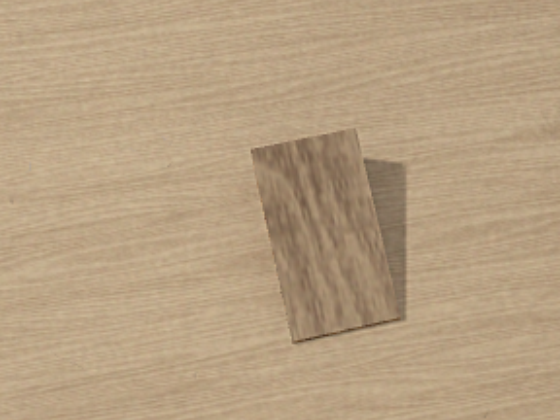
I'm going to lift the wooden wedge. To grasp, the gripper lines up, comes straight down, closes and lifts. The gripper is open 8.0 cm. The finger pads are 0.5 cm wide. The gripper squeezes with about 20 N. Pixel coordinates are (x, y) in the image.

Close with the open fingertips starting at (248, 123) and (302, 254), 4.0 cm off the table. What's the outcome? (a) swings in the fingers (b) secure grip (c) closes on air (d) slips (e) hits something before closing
c
